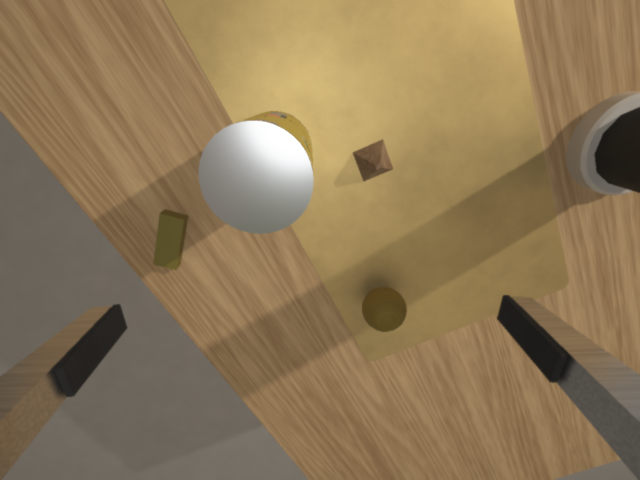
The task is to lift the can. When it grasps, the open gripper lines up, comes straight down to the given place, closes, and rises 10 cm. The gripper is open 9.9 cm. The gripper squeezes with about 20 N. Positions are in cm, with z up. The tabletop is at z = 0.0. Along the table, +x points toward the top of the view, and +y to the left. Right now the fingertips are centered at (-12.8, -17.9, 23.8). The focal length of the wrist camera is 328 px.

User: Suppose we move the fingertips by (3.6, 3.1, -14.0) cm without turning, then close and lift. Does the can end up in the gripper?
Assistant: No.
